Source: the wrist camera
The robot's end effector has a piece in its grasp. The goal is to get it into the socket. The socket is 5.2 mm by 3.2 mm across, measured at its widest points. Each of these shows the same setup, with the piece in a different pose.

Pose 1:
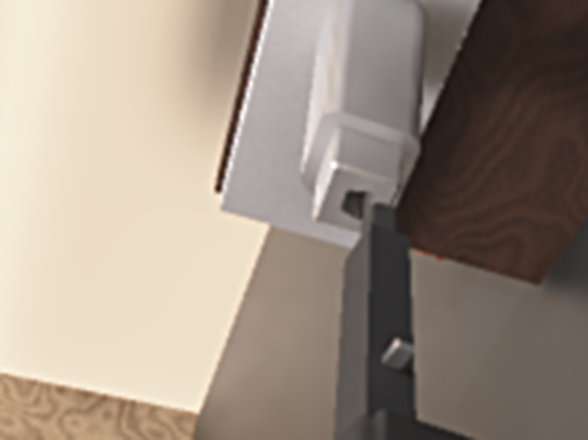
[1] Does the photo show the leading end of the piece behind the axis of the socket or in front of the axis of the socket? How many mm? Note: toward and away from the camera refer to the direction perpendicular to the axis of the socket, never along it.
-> In front, 6.1 mm
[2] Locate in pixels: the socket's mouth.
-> (355, 203)
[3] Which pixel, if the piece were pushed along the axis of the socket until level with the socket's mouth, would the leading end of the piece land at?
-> (380, 170)
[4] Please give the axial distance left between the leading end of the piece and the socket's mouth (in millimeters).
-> 6.7 mm

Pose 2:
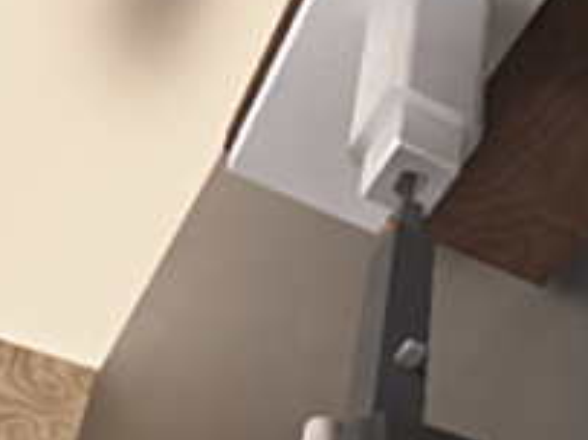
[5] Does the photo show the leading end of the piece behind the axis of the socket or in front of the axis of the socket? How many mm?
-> 0.0 mm
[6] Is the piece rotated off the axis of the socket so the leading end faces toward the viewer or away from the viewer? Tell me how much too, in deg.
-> 0°
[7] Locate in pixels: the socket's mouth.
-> (409, 185)
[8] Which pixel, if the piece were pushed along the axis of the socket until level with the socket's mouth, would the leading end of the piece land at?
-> (409, 185)
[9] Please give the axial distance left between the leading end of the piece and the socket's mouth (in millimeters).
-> 3.8 mm
